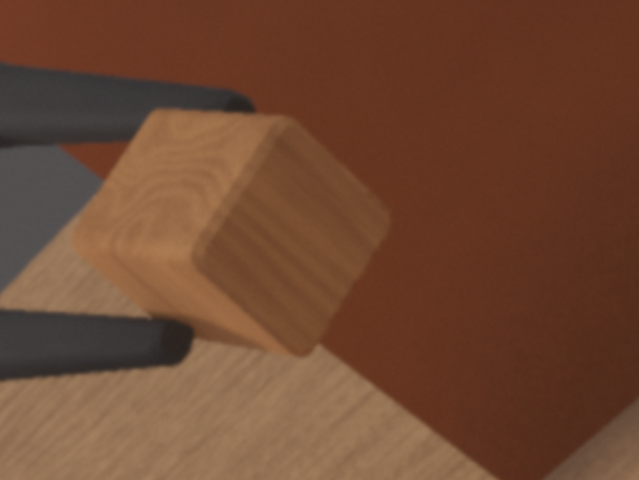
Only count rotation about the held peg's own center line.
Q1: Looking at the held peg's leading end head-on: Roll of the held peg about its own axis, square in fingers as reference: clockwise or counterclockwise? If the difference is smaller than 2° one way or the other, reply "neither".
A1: clockwise
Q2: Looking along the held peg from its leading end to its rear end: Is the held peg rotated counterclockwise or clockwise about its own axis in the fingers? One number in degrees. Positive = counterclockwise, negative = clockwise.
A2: -18
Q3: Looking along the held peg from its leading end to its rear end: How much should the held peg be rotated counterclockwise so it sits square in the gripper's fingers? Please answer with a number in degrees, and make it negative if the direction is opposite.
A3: +18
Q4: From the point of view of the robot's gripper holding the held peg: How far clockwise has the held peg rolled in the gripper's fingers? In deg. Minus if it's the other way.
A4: -18
